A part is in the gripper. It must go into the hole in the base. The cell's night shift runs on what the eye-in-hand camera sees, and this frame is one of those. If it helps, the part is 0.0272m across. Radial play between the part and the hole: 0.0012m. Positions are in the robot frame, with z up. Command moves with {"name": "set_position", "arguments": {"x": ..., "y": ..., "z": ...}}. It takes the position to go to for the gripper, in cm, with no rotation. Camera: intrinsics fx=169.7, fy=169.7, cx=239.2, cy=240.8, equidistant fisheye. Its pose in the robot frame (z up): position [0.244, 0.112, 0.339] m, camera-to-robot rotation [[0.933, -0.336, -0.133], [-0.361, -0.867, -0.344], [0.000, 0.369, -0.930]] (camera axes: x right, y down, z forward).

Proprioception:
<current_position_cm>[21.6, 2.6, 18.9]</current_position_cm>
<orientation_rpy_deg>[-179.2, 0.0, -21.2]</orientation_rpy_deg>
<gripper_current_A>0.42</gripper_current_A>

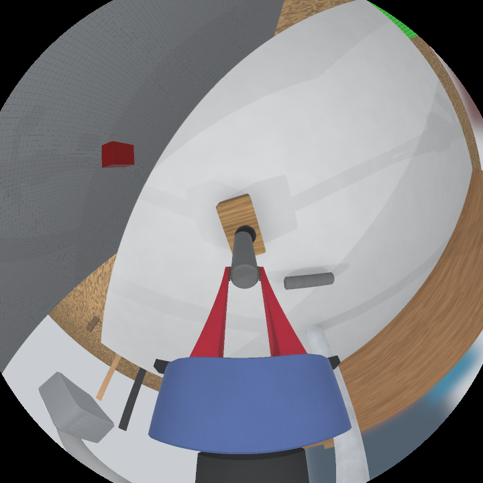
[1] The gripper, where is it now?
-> [21.6, 2.6, 18.9]
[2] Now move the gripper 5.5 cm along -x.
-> {"name": "set_position", "arguments": {"x": 16.1, "y": 2.6, "z": 18.9}}
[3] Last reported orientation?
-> [-179.2, 0.0, -21.2]
